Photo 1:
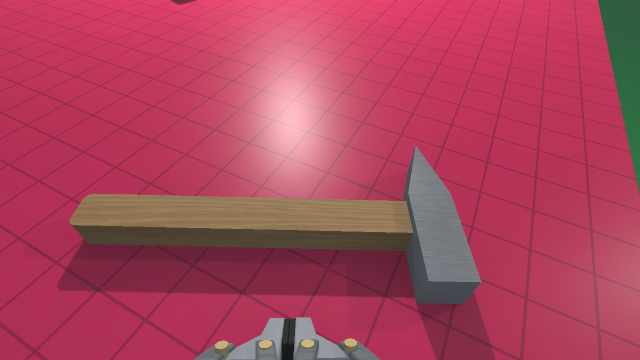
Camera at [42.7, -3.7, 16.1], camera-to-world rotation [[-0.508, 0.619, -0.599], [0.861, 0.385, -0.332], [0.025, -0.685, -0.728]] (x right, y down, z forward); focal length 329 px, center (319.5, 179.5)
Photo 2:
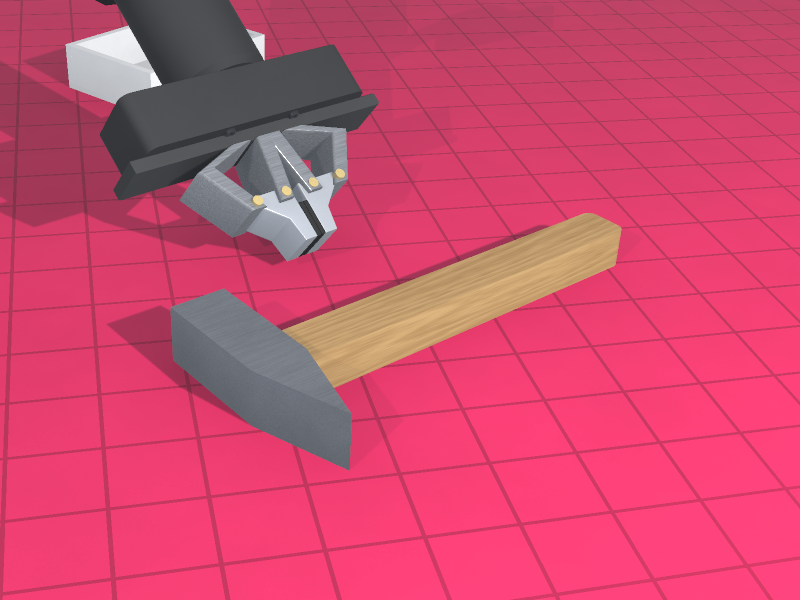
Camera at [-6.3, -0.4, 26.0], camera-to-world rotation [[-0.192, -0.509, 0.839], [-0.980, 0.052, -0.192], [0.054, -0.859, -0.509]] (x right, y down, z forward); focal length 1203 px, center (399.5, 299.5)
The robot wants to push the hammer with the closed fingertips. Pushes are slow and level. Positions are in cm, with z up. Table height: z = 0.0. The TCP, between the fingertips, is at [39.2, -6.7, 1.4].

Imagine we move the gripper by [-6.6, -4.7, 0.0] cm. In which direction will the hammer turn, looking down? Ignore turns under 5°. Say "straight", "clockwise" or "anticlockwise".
clockwise

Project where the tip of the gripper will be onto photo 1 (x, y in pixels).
[287, 194]
